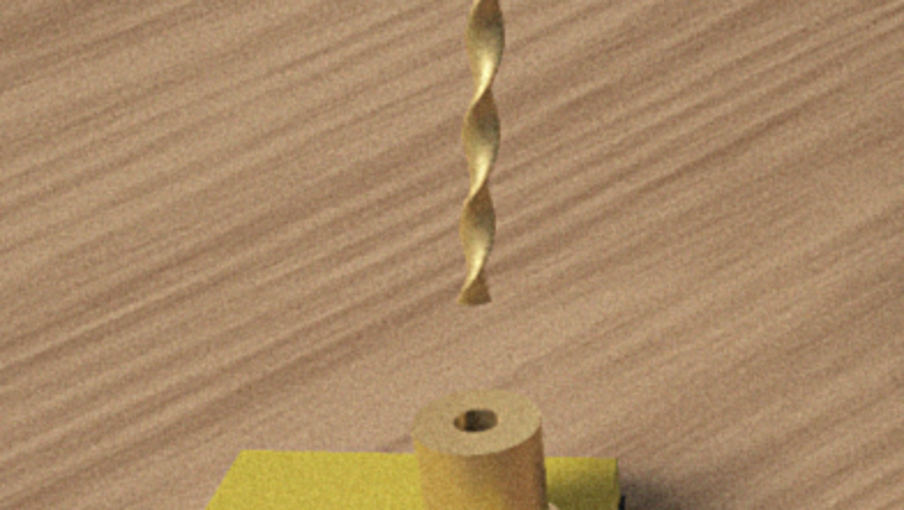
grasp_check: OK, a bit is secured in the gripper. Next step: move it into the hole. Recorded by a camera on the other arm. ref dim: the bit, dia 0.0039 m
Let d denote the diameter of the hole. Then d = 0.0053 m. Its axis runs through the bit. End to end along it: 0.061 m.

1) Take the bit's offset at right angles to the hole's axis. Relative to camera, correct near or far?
Far

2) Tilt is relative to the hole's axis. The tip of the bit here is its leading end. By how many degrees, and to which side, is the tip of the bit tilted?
8° to the left

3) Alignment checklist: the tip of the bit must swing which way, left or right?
right

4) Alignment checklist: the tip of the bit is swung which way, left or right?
left

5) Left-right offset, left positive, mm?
-1.2 mm

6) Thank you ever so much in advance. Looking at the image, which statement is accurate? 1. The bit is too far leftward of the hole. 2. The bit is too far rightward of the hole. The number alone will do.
2

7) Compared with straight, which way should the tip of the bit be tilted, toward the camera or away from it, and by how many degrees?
Away from the camera, 2°
